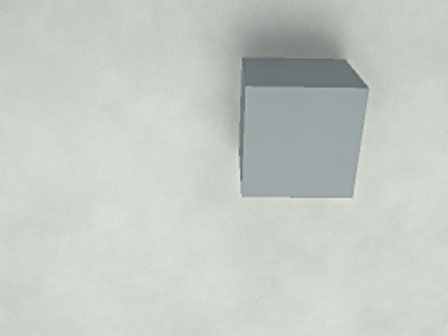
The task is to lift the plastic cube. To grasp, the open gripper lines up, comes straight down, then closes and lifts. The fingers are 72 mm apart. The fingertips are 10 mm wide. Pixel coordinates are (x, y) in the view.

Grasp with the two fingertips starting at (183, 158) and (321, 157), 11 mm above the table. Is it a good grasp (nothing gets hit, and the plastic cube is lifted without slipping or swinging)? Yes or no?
No
